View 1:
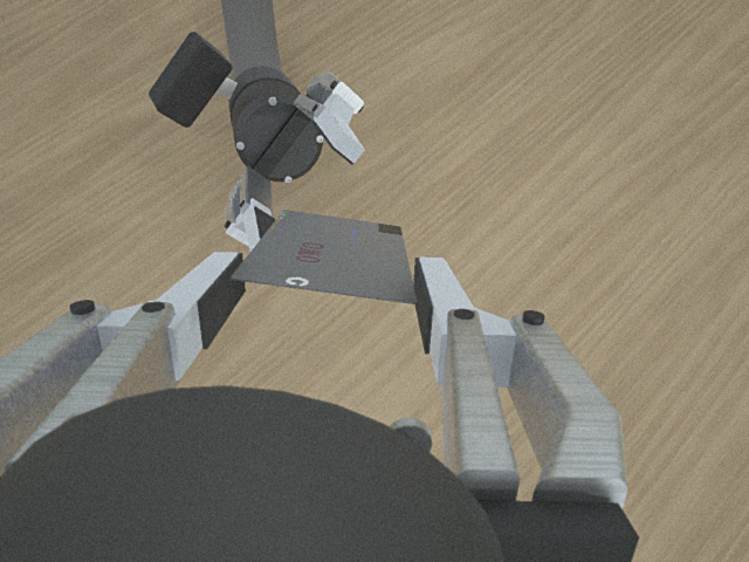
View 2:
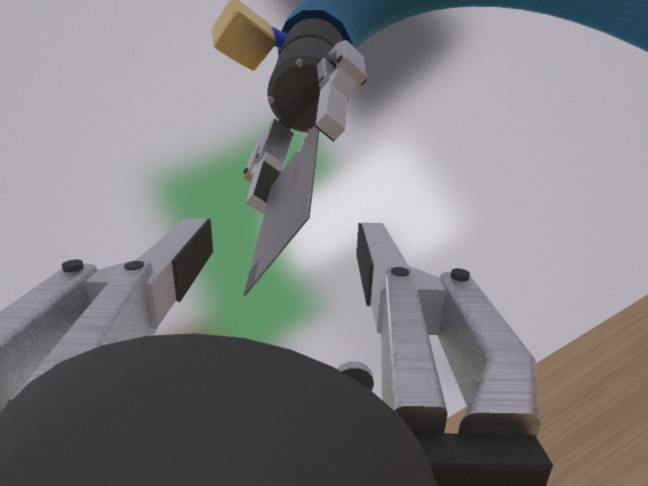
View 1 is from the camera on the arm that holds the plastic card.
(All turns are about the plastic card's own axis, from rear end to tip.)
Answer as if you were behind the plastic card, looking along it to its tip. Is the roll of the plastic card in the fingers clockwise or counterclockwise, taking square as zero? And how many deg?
7 degrees clockwise

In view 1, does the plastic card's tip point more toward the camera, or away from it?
away
